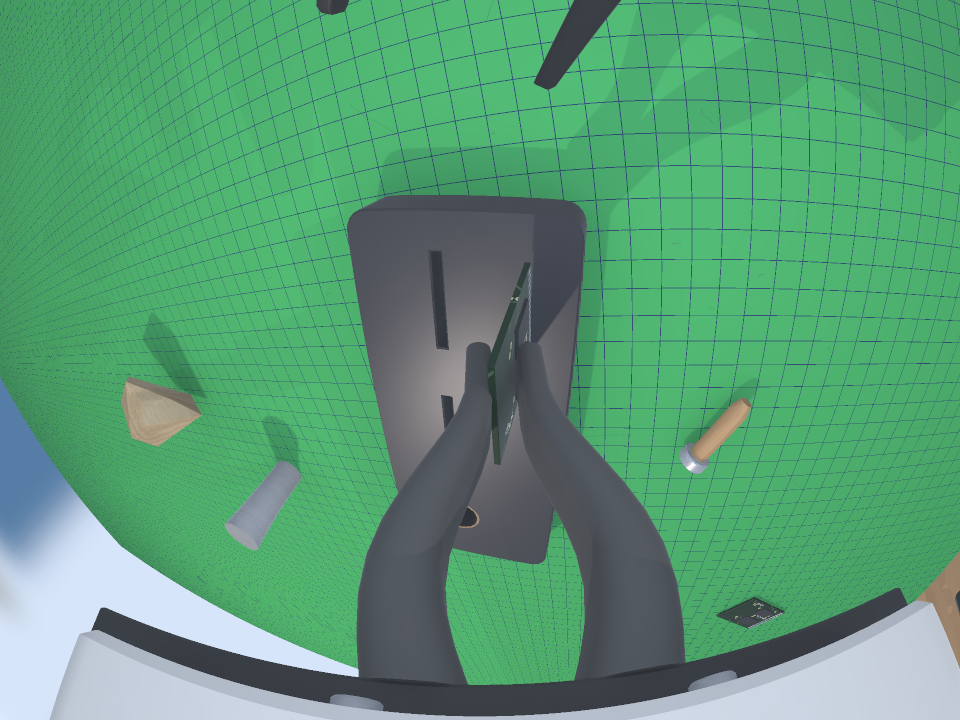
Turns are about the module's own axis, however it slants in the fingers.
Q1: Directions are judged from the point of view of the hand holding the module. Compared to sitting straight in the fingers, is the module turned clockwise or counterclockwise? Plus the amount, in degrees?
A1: counterclockwise, 4 deg
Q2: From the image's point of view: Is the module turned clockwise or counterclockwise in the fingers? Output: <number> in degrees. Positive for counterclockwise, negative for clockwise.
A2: +4
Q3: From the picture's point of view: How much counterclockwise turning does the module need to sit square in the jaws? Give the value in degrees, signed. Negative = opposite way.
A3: -4
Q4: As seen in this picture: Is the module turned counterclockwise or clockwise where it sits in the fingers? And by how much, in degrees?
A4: counterclockwise, 4 deg
